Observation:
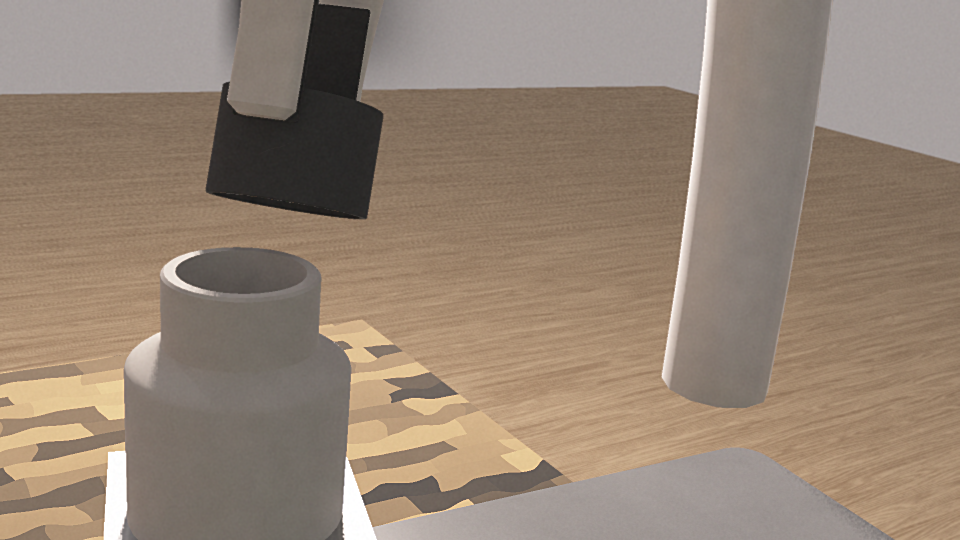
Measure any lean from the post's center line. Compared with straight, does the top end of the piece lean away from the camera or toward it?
away
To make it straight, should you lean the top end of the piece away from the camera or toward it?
toward
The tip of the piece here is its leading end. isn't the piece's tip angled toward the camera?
yes
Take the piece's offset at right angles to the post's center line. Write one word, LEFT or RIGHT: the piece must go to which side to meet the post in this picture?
LEFT
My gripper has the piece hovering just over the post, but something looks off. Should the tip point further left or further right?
Further right.
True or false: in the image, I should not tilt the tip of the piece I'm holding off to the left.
True
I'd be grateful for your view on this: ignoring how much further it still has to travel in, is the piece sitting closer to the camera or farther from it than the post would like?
farther
